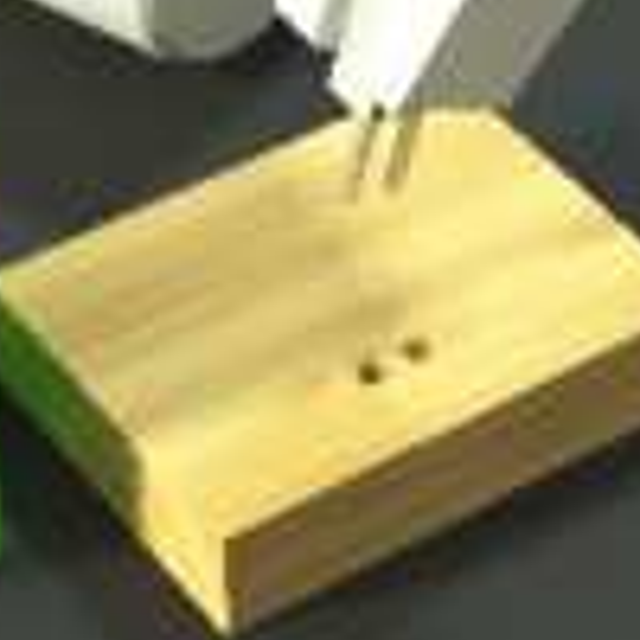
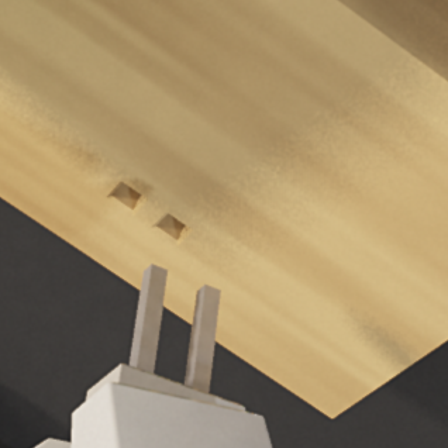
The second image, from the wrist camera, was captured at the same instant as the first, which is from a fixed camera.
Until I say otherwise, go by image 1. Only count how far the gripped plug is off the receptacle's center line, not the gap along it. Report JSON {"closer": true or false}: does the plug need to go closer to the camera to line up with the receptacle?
{"closer": true}
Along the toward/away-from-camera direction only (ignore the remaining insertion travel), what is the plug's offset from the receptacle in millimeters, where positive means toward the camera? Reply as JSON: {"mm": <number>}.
{"mm": -9.3}
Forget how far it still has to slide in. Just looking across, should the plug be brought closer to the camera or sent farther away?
closer
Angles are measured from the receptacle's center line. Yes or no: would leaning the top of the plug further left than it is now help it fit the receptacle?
yes
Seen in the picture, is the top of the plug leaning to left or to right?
right
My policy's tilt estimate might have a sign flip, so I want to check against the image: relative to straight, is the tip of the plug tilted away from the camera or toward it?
The tip is tilted toward the camera.
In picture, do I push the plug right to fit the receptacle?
Yes
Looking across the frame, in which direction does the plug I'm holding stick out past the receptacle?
To the left.
